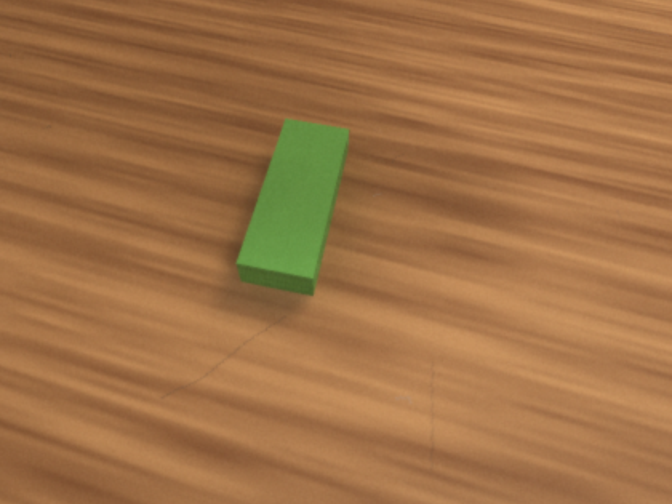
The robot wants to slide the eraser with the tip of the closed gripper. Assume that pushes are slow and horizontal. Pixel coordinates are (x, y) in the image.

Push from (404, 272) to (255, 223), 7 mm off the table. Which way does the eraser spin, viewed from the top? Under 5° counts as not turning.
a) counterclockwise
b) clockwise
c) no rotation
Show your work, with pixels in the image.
In the image, it goes mostly left.
The center of mass is at (298, 200).
The push's line passes below the center of mass.
Pushing left, below the center of mass, turns it clockwise.
Answer: b
